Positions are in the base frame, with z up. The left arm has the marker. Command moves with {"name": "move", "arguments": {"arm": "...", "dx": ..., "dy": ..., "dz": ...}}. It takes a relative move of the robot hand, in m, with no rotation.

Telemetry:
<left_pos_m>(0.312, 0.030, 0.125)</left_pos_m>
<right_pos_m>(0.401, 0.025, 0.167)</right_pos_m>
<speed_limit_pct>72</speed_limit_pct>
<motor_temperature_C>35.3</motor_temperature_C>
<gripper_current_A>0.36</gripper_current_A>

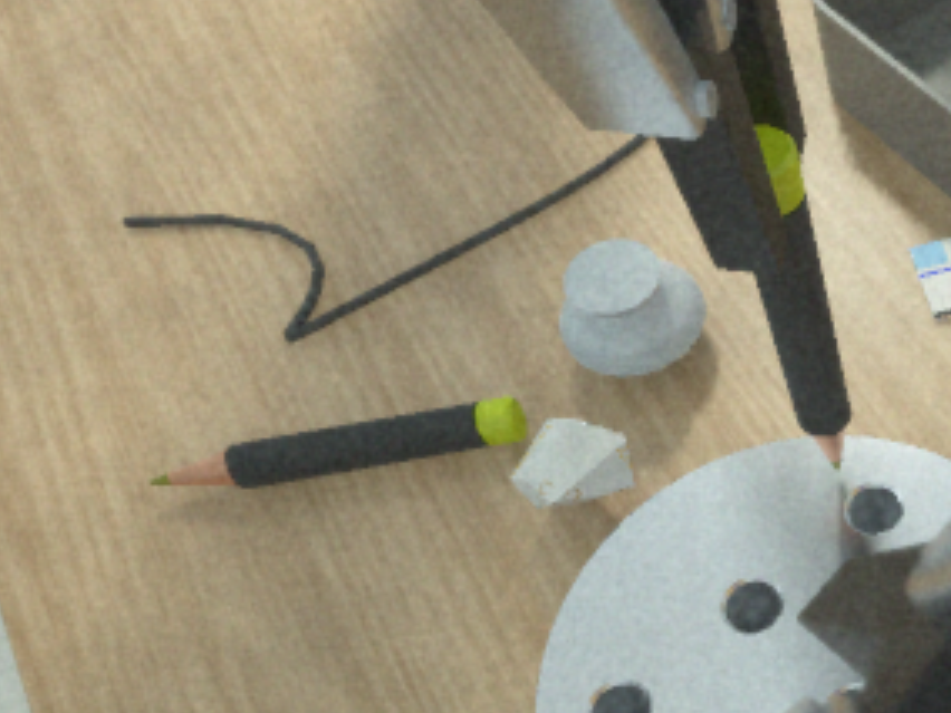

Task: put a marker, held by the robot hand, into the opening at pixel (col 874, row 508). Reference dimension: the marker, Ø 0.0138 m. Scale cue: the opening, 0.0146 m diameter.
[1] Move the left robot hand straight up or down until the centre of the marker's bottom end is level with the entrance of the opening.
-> {"name": "move", "arguments": {"arm": "left", "dx": 0.000, "dy": 0.000, "dz": -0.003}}
